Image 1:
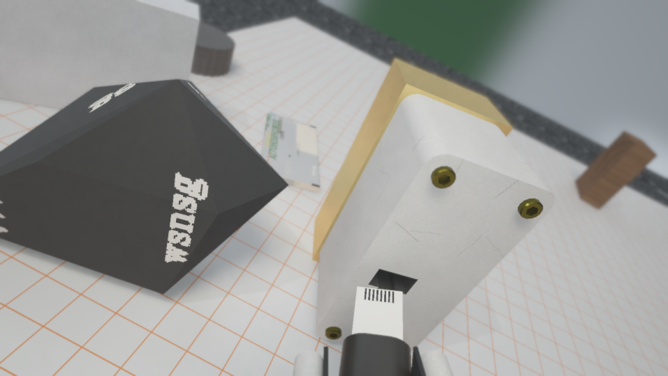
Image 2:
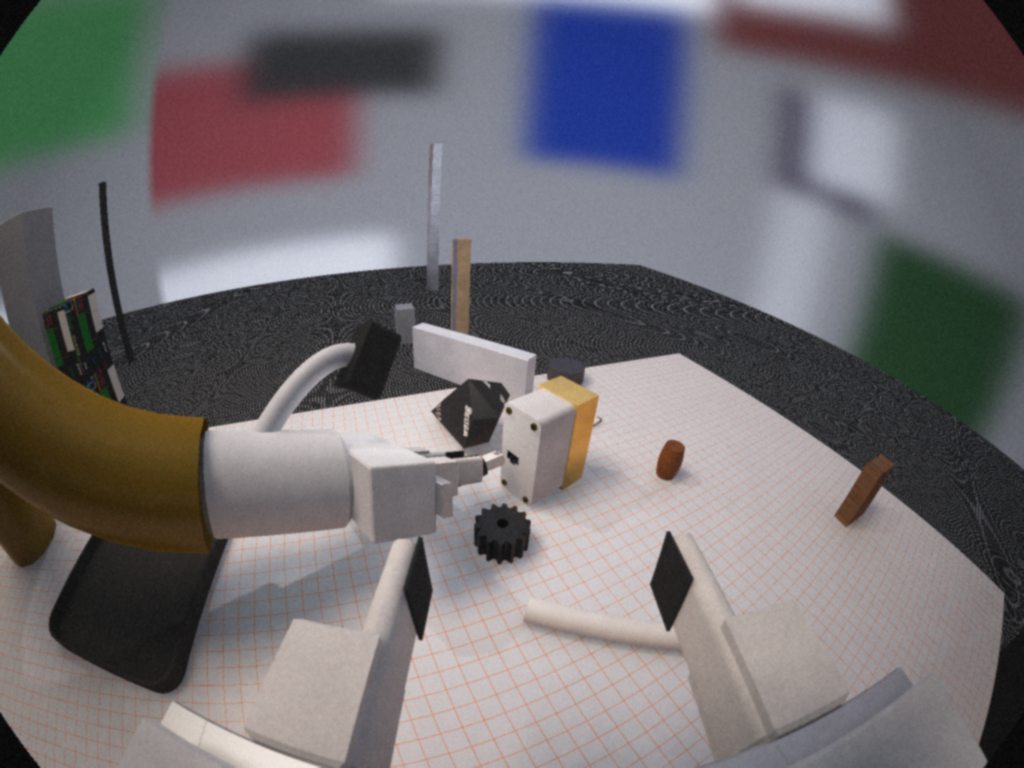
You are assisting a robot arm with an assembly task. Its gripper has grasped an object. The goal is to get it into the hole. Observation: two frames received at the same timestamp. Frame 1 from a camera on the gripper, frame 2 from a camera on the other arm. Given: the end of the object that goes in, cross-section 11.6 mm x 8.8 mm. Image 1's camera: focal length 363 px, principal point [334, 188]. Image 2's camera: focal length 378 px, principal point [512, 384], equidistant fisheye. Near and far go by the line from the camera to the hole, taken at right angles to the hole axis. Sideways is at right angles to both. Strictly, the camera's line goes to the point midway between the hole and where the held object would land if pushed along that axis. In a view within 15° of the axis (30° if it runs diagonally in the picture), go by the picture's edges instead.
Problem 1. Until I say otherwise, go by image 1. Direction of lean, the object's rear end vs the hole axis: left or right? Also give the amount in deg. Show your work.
Tip at [378, 296]
10 mm back along its center line: [376, 330]
If it were straight, that would be at [382, 330]
The difference has a component of 5.8 px left
At about 4.15 px/mm, that's 5.8 / 4.15 = 1.4 mm
Its rear end leans asin(1.4 / 10) = 8° that way, so its tip points right
So: left, 8 deg
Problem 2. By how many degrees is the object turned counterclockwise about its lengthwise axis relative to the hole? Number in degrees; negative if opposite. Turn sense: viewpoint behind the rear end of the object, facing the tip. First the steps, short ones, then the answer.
Across its tip, its midline runs from [356, 293] to [400, 298]
Matched to the hole, that would run from [358, 288] to [398, 303]
So it's rolled about 22° counterclockwise
So: +22
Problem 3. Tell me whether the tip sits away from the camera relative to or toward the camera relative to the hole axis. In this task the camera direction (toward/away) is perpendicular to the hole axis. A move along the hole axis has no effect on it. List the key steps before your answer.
Image 1: tip at [378, 296], hole at [392, 282]
Image 2: tip at [500, 456], hole at [512, 457]
Let g be the gap along the axis, d the offset away from image 1's camera, and s the offset to the right in image 1
s ≈ -4.4 mm
In image 1 it looks 3.1 mm out along the axis: 0.78 g + 0.63 d + 0.02 s = 3.1
In image 2 it looks -4.6 mm across the axis (down is positive): 0.96 d + 0.29 s = -4.6
Solving: g = 6.9 mm, d = -3.5 mm
So: toward
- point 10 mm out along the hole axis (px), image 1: [397, 312]
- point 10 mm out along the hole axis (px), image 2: [502, 463]
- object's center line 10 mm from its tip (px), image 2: [488, 461]
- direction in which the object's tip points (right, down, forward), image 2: [0.83, -0.27, 0.49]
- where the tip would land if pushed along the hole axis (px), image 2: [507, 453]
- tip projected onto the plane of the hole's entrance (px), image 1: [376, 275]
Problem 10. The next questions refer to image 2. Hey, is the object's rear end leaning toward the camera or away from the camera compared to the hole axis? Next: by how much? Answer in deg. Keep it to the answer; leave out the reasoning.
away, 8 deg
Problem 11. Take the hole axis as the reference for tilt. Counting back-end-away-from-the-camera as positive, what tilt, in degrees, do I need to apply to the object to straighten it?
-8 degrees
